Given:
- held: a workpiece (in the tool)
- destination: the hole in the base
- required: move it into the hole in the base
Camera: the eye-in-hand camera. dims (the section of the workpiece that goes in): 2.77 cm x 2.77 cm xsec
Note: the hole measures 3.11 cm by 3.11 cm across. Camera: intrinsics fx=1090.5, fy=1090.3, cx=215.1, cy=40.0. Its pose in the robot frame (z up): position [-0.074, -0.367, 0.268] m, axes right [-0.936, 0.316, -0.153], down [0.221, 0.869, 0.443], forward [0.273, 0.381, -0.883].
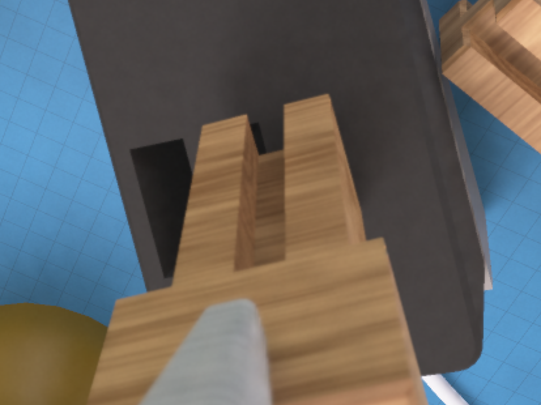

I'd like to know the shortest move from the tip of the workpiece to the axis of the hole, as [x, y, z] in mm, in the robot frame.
[19.3, 5.5, 1.8]
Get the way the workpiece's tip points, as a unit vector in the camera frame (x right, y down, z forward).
[0.06, -0.28, 0.96]
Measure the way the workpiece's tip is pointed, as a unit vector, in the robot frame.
[0.15, 0.14, -0.98]
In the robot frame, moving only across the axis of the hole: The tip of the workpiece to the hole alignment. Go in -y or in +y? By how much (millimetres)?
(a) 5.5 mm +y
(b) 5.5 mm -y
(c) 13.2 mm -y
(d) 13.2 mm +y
a
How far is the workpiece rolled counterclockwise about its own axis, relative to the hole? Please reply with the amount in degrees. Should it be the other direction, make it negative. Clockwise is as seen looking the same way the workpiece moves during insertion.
0
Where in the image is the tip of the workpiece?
(282,166)
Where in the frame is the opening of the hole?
(210,202)
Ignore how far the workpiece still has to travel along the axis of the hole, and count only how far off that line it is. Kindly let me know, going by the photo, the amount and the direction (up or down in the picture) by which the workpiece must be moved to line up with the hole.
Down, 10.6 mm
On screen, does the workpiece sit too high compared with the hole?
Yes
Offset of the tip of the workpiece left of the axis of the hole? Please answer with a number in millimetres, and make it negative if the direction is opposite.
-17.1
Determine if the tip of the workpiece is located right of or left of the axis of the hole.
Right
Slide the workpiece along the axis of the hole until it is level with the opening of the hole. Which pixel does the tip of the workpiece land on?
(285,161)
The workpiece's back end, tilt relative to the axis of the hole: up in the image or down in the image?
Down
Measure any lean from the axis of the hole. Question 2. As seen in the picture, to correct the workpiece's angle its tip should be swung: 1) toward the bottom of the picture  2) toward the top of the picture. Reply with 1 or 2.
1
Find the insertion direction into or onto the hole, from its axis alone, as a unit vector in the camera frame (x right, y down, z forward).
[0.24, -0.15, 0.96]
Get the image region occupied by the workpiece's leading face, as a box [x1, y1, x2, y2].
[213, 98, 350, 230]
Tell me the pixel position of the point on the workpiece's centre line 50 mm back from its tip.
(283,279)
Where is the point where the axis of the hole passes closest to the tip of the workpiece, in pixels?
(205,207)
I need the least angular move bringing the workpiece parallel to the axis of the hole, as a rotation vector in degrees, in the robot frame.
[10, 8, 3]
